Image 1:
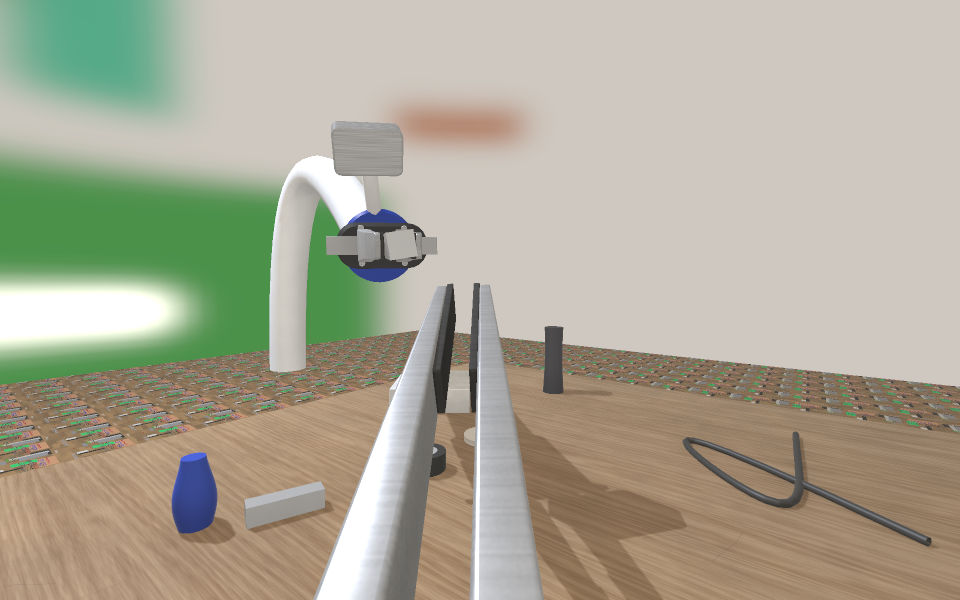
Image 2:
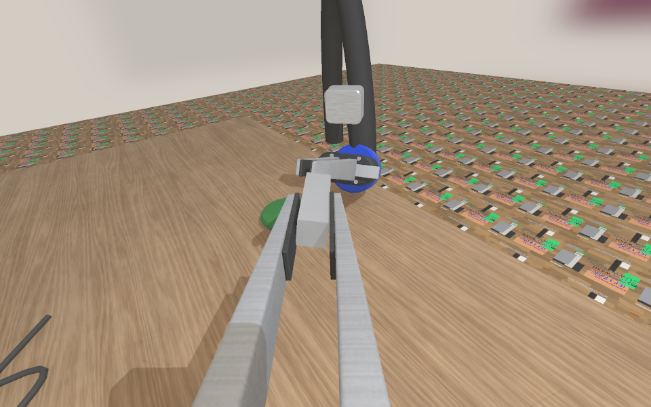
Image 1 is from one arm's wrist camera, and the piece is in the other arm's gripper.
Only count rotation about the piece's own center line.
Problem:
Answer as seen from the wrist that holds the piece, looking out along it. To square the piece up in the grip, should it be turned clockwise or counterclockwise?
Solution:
counterclockwise

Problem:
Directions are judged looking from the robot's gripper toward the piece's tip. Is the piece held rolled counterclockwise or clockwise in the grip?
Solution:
clockwise

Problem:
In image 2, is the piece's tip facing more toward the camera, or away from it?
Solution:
away

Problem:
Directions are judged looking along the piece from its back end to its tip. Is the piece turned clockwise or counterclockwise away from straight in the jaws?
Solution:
clockwise

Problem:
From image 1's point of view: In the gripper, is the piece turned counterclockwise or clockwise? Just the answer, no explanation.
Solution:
counterclockwise
